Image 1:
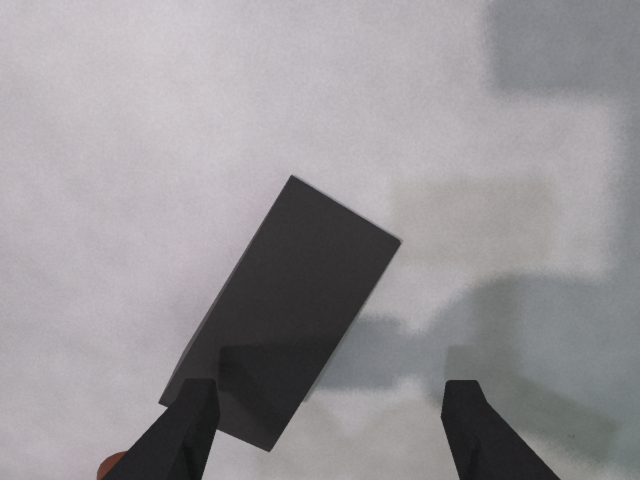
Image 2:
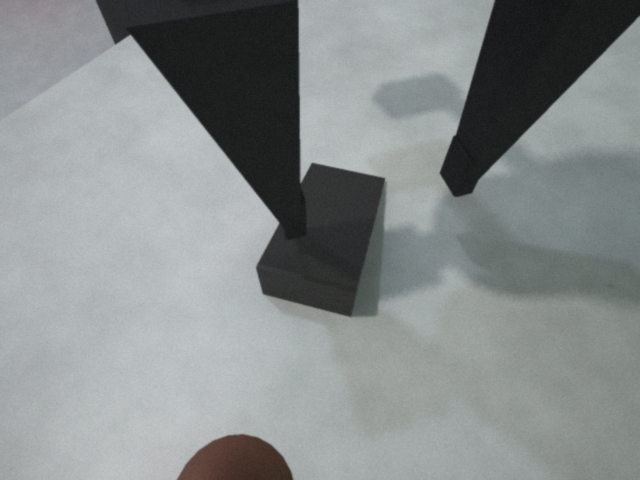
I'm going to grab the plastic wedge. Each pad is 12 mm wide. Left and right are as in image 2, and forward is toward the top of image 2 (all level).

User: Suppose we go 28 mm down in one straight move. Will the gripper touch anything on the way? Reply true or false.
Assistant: true
